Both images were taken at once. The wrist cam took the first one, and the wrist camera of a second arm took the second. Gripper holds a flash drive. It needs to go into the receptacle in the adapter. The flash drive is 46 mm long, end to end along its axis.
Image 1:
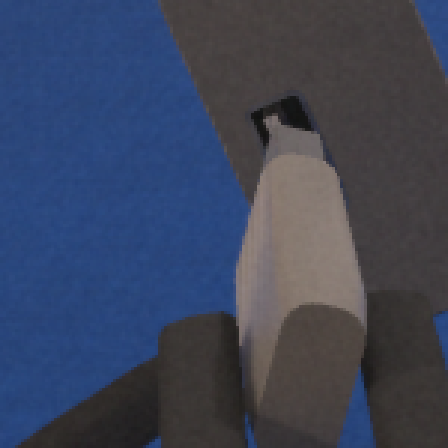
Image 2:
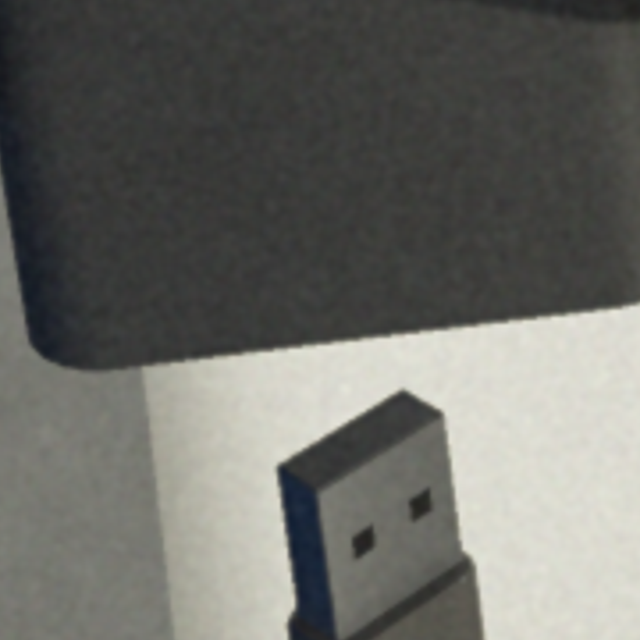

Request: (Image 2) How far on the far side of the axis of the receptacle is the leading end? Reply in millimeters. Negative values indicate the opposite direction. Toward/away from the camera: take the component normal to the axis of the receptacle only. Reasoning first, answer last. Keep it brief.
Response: Image 2: leading end at (360, 437), receptacle at (323, 294)
Image 1: leading end at (281, 187), receptacle at (297, 159)
Let g be the gap along the axis, d the offset away from image 2's camera, and s the offset to the right in image 2
s ≈ 1.2 mm
In image 2 it looks 9.5 mm out along the axis: 0.85 g - 0.52 d = 9.5
In image 1 it looks -2.0 mm across the axis (right is positive): 0.97 d - 0.22 s = -2.0
Solving: g = 10.1 mm, d = -1.8 mm
=> -1.8

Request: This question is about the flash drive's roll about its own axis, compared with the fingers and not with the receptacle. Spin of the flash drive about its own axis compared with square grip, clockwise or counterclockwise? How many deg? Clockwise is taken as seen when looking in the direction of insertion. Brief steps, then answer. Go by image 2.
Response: Across its leading end, its midline runs from (294, 478) to (424, 397)
Square in the fingers, that would run from (278, 461) to (441, 412)
So it's rolled about 22° clockwise
=> Clockwise, 22°

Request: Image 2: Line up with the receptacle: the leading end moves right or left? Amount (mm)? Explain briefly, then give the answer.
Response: Leading end at (360, 437), receptacle at (323, 294)
Gap along the axis ≈ 10.1 mm
Pushed straight in, it lands at (342, 306)
Its miss has a component of 17.3 px right
Scale that way ≈ 14.69 px/mm
Offset = 17.3 / 14.69 = 1.2 mm
=> Left, 1.2 mm

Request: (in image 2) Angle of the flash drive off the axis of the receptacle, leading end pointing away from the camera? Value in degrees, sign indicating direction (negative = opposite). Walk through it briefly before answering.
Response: Leading end at (360, 437)
10 mm back along its center line: (377, 563)
If it were straight, that would be at (377, 563)
The difference has a component of 0.0 px closer to the camera
At about 9.43 px/mm, that's 0.0 / 9.43 = 0.0 mm
Its back end leans asin(0.0 / 10) = 0° that way
=> 0

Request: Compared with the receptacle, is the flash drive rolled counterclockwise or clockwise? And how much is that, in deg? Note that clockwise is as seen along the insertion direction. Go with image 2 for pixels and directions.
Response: Clockwise, 37°

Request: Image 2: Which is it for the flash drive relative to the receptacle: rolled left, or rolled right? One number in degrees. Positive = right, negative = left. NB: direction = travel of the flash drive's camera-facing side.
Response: 37
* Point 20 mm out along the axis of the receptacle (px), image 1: (309, 227)
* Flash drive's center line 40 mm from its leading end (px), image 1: (305, 354)
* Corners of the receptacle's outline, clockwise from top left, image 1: (248, 112), (296, 92), (346, 205), (298, 225)
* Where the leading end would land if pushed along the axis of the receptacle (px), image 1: (276, 155)
